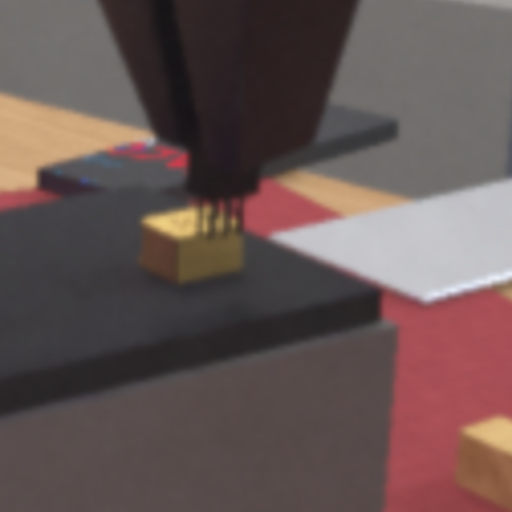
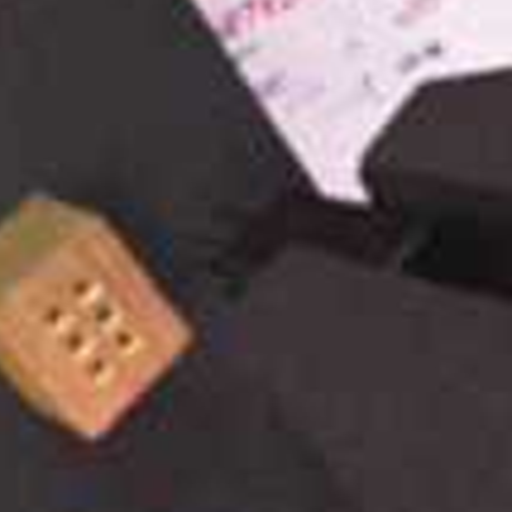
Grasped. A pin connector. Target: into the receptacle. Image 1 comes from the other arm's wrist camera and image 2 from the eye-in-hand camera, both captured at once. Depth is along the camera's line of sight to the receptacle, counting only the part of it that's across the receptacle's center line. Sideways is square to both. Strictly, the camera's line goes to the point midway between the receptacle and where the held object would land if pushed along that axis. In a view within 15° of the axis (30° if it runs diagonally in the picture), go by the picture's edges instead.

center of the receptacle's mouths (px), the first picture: (192, 221)
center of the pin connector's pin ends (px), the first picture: (219, 233)
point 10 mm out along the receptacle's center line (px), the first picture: (194, 156)
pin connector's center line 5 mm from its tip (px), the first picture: (221, 200)
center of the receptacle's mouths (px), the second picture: (93, 329)
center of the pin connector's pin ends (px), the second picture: (222, 252)
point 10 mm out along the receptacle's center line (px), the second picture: (185, 372)
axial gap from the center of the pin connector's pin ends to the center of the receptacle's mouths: 1.2 mm
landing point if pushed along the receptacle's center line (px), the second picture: (211, 248)
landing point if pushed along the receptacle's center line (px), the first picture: (218, 241)
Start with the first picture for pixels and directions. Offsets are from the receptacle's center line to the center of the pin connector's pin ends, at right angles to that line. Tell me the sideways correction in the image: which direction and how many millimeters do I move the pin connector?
Left, 4.0 mm
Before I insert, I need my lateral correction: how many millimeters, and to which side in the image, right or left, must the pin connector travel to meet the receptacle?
4.0 mm, left
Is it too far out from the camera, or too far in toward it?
Too far in toward the camera, 9.0 mm.
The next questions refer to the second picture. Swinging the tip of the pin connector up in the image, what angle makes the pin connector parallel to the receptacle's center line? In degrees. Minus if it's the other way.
2
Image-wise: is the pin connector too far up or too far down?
Too far up
